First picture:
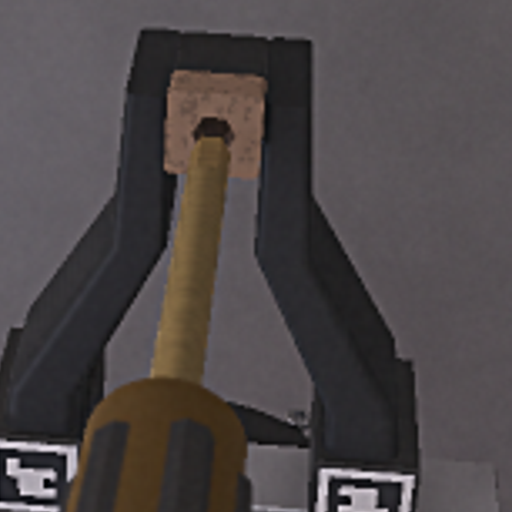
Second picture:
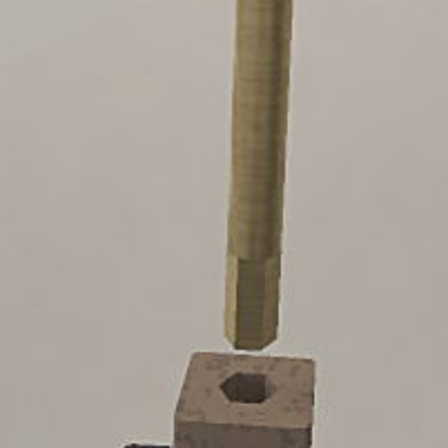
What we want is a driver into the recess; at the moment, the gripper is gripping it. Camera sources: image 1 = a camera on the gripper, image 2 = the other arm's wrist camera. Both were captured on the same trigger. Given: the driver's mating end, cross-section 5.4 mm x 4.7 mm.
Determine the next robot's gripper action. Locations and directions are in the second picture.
It's lined up and straight, so guide it straight in.
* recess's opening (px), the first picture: [213, 135]
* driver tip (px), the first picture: [211, 151]
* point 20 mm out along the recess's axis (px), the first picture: [203, 201]
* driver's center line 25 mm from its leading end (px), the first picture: [197, 239]
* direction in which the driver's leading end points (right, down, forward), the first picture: [0.07, -0.35, 0.93]
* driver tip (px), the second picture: [250, 340]
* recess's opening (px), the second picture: [248, 387]
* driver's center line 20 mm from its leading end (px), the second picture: [258, 151]
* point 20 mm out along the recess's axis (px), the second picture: [256, 202]
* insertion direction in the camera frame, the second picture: [-0.05, 0.98, 0.19]
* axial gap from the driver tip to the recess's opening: 0.5 cm
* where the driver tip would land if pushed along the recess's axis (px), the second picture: [248, 387]
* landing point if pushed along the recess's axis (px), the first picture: [213, 135]
